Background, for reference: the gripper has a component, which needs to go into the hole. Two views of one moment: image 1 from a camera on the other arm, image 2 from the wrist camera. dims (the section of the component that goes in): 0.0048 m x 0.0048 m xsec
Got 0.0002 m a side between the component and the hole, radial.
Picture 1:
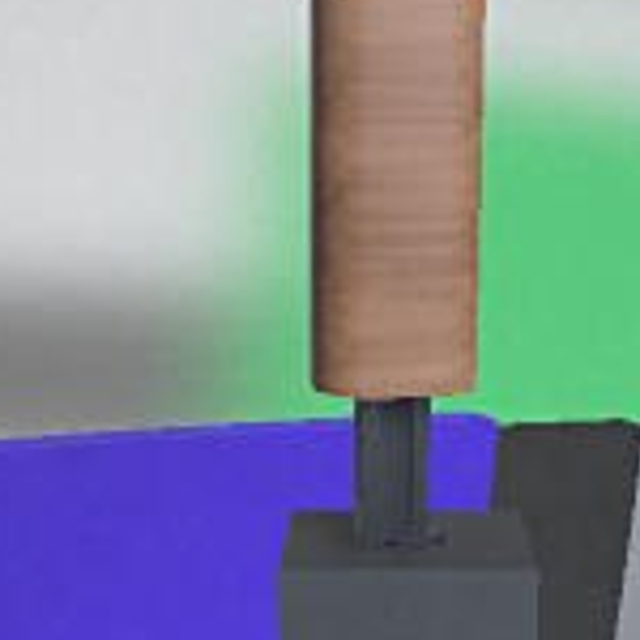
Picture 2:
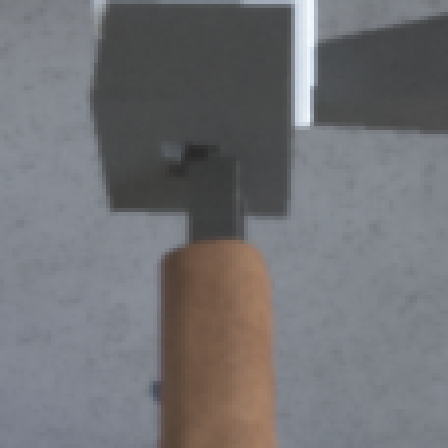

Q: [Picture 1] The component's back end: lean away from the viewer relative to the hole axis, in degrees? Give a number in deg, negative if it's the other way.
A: -5
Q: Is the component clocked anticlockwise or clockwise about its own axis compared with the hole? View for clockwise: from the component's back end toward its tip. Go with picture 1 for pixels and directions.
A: anticlockwise
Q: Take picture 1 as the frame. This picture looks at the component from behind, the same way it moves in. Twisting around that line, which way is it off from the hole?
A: Counterclockwise.
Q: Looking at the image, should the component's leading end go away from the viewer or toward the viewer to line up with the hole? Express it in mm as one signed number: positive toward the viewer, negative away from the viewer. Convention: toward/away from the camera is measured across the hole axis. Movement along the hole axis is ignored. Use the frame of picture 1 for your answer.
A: -2.1
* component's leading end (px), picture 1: (389, 539)
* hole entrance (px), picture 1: (406, 537)
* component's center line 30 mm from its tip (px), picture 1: (395, 123)
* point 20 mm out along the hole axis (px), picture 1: (407, 266)
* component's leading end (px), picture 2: (215, 173)
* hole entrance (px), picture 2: (193, 161)
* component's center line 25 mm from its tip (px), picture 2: (217, 402)
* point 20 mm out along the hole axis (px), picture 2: (174, 342)
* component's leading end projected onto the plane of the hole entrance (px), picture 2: (215, 170)
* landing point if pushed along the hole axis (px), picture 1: (389, 544)
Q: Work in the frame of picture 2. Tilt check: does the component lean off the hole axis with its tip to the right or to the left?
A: left
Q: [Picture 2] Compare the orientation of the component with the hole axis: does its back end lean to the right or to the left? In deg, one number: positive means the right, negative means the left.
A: 5
